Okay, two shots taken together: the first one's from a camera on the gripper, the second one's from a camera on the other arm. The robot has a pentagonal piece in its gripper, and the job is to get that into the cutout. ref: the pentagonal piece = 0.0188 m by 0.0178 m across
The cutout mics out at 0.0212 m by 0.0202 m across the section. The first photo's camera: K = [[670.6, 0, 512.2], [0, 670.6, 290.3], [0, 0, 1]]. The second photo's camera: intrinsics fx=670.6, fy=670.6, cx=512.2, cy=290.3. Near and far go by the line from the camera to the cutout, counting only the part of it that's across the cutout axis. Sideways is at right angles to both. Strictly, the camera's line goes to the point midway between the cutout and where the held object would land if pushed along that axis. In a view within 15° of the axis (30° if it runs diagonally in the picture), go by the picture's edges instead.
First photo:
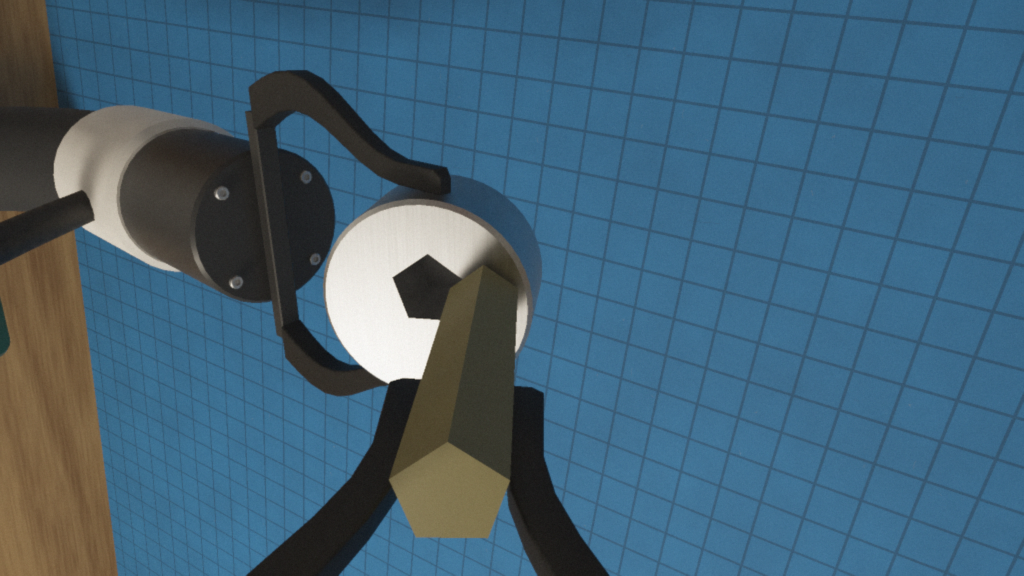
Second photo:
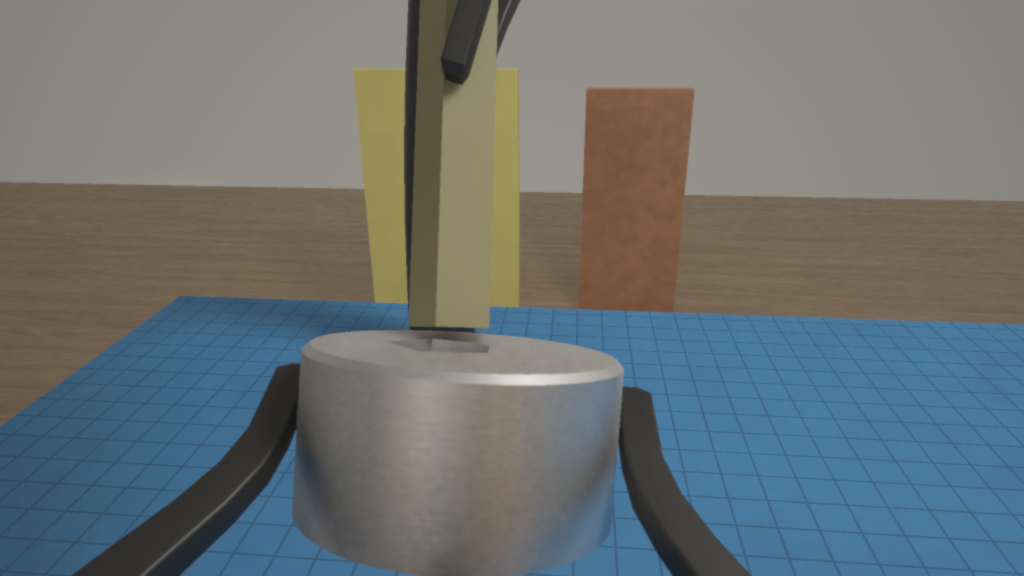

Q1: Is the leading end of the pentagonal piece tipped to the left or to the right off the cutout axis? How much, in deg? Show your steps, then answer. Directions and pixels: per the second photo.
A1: Leading end at (452, 327)
50 mm back along its center line: (459, 106)
If it were straight, that would be at (468, 100)
The difference has a component of 8.1 px to the left
At about 4.51 px/mm, that's 8.1 / 4.51 = 1.8 mm
Its tail end leans asin(1.8 / 50) = 2° that way, so its leading end points to the right
Answer: 2° right
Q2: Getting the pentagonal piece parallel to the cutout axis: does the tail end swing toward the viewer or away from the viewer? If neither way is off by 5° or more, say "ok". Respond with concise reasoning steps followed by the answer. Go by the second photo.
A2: If it were straight, the pentagonal piece would be seen about 84° from end-on
It's seen about 91° from end-on
Its tail end leans 91 - 84 = 7° away from the viewer, so its leading end points toward the viewer
Answer: toward
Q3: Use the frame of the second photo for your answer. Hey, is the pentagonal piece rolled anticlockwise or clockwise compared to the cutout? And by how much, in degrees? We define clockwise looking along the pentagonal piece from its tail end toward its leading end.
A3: 1° anticlockwise
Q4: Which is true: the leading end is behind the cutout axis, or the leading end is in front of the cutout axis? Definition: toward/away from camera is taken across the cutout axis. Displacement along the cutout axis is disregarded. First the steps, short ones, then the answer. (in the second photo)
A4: The second photo: leading end at (452, 327), cutout at (443, 345)
The first photo: leading end at (484, 298), cutout at (429, 290)
Let g be the gap along the axis, d the offset away from the second photo's camera, and s the offset to the right in the second photo
s ≈ 1.7 mm
In the second photo it looks 4.2 mm out along the axis: 0.99 g + 0.13 d = 4.2
In the first photo it looks 14.0 mm across the axis (right is positive): 0.81 d + 0.59 s = 14.0
Solving: g = 2.1 mm, d = 16.0 mm
Answer: behind
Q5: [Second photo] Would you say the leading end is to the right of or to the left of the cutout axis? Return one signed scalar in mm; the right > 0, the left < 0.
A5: 1.7
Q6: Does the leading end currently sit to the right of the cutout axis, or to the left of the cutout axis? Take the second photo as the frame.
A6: right
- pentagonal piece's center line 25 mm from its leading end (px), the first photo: (477, 335)
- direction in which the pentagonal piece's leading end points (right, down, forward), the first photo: [0.02, -0.35, 0.94]
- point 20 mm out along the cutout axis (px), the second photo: (450, 244)
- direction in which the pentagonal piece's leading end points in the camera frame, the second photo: [-0.03, 1.00, -0.07]
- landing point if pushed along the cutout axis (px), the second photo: (452, 337)
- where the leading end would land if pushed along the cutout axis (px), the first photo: (485, 295)
